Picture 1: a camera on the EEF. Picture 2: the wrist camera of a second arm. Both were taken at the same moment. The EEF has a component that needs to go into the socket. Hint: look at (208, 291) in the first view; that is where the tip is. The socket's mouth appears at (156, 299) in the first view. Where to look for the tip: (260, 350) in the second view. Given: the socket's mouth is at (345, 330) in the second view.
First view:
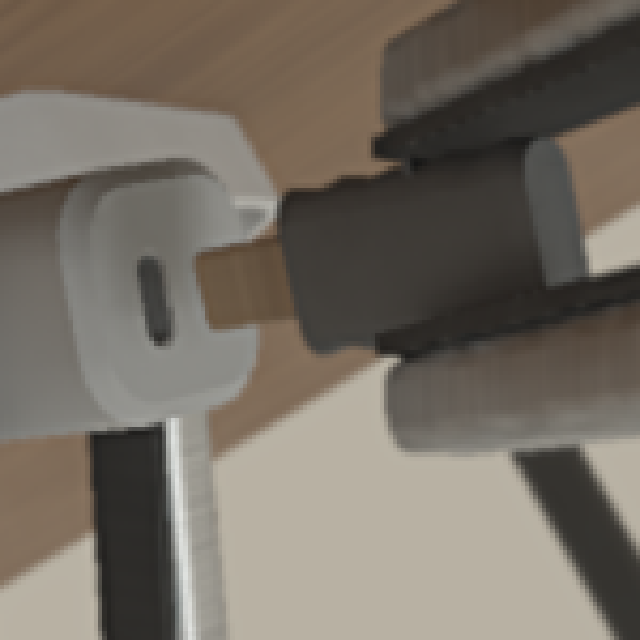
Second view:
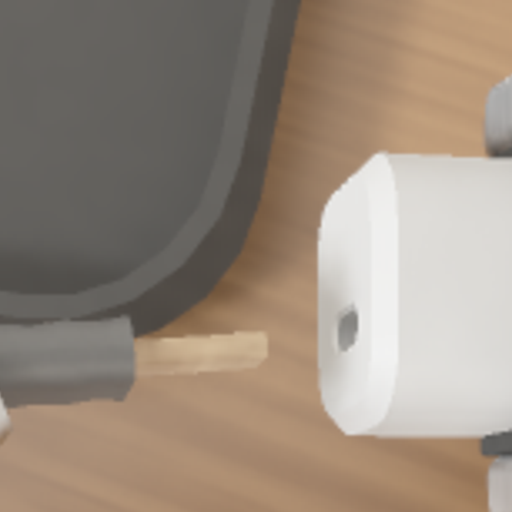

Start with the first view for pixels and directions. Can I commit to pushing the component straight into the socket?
Not yet. Swing the component's rear end 5° to the far side, pivoting on its tip. Roll it 3° clockwise, as seen from its rear end. Move the component 2 mm to the far side. Then push it straight in.
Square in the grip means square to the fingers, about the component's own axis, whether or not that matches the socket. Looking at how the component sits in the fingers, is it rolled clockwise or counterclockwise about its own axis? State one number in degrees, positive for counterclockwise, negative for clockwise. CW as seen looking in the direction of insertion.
17
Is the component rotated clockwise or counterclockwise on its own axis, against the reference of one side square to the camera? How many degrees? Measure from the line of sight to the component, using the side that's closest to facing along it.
4° counterclockwise
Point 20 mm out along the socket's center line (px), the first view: (366, 264)
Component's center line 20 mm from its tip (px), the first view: (414, 253)
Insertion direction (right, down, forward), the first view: [-0.71, 0.02, 0.70]
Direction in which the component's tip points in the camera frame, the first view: [-0.64, 0.01, 0.77]
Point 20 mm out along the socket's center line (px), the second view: (89, 323)
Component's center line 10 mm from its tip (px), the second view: (132, 359)
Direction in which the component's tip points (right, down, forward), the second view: [0.97, -0.11, 0.21]
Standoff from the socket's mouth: 7 mm
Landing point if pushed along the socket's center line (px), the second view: (345, 352)
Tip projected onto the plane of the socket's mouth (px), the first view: (141, 302)
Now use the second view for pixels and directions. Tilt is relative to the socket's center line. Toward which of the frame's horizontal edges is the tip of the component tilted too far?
Toward the top edge
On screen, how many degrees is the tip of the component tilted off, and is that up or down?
5°, up
